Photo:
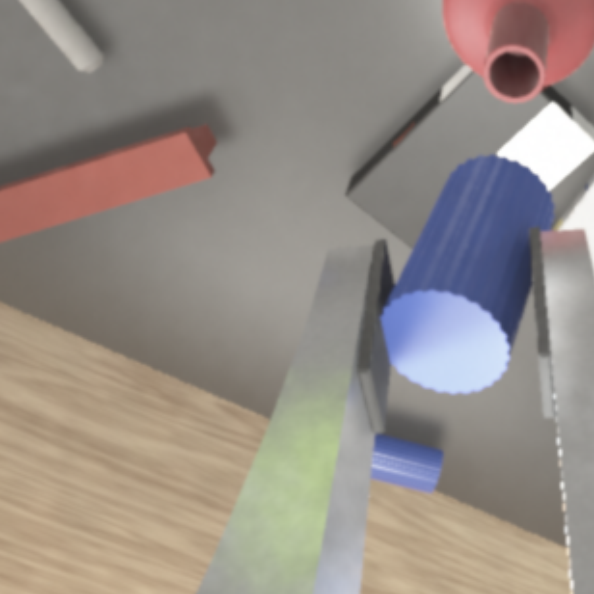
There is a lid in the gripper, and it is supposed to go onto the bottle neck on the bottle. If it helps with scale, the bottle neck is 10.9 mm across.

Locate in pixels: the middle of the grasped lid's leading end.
(499,204)
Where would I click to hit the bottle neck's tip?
(514,74)
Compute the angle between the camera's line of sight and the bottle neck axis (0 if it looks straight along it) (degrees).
26
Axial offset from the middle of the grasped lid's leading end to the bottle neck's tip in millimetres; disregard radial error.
40 mm
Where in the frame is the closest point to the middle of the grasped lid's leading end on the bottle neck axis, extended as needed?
(497,200)
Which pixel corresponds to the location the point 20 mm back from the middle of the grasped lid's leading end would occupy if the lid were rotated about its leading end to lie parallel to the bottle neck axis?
(488,289)
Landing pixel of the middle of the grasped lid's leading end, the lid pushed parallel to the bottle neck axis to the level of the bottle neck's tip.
(515,78)
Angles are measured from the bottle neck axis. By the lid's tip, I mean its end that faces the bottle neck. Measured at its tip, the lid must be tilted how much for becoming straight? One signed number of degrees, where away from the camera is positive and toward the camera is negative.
+2°
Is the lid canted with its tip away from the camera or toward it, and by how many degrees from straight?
Tip toward the camera, 2°
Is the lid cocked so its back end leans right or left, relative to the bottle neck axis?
left
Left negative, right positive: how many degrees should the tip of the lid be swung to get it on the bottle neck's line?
-8°
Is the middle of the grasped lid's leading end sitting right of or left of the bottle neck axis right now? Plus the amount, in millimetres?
0 mm
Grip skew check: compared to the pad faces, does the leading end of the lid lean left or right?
right
